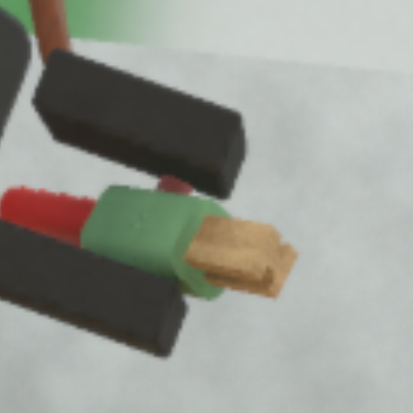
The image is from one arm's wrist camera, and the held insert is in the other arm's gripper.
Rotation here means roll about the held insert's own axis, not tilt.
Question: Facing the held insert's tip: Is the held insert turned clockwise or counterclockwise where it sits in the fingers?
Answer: Clockwise
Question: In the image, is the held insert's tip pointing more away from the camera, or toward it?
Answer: Toward
